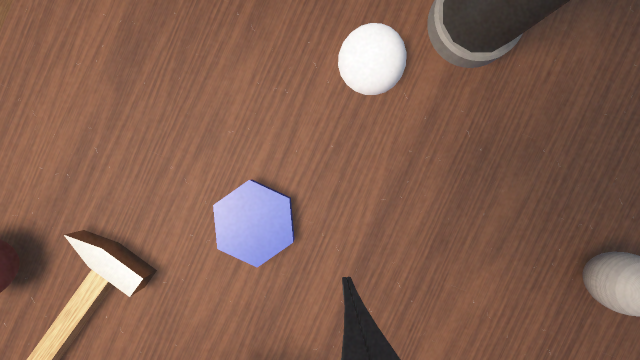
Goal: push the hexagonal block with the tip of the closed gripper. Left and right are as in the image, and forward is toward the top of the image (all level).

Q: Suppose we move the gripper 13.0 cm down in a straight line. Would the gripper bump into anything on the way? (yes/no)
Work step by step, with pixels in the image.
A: Path of the gripper's tip: (346, 280) to (334, 227)
Height above the table: 15.3 cm to 2.2 cm
Nothing is in the way.
Answer: no
